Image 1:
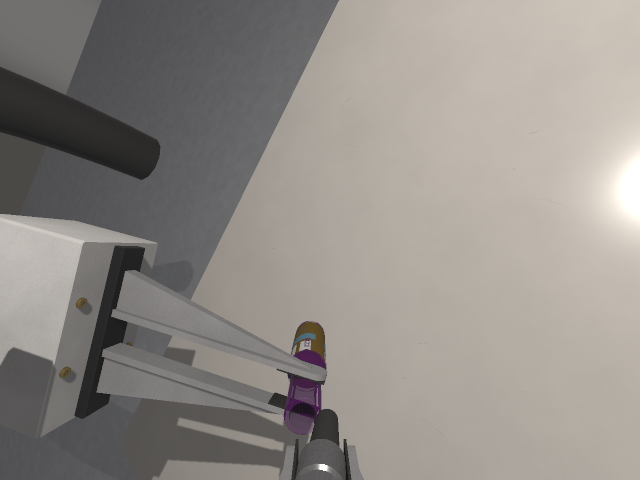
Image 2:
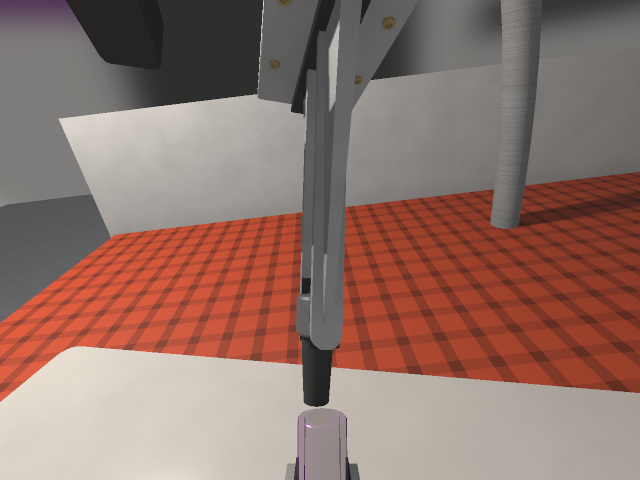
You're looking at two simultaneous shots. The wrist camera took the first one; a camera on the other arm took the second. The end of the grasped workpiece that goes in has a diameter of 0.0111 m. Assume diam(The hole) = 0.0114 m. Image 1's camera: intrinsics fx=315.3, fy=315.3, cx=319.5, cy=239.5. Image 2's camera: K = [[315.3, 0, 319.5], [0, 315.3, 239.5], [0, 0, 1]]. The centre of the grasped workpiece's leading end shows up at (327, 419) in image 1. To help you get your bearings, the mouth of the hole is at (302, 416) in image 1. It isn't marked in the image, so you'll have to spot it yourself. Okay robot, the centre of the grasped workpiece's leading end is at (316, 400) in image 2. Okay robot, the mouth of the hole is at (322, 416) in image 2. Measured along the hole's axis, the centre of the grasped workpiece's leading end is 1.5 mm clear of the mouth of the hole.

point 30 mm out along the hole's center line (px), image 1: (297, 470)

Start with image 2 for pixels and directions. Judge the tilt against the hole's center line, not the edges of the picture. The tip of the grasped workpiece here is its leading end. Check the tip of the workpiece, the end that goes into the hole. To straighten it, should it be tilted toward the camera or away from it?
Toward the camera

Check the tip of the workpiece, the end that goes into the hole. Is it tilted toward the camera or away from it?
Away from it

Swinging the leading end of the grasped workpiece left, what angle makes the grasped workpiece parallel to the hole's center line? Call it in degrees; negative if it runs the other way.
-1
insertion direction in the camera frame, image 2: [0.00, 0.99, -0.15]
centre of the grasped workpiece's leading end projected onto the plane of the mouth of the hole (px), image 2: (316, 405)
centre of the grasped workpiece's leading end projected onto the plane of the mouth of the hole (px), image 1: (327, 417)
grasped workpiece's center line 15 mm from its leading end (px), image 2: (317, 357)

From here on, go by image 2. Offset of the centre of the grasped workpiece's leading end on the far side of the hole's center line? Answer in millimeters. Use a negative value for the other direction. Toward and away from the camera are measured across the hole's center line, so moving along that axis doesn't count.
+10.0

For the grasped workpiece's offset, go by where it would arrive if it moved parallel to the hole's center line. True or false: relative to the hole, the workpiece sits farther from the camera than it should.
True
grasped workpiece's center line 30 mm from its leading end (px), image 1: (321, 474)

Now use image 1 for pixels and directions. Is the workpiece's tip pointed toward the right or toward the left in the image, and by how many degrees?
Toward the right, 5°
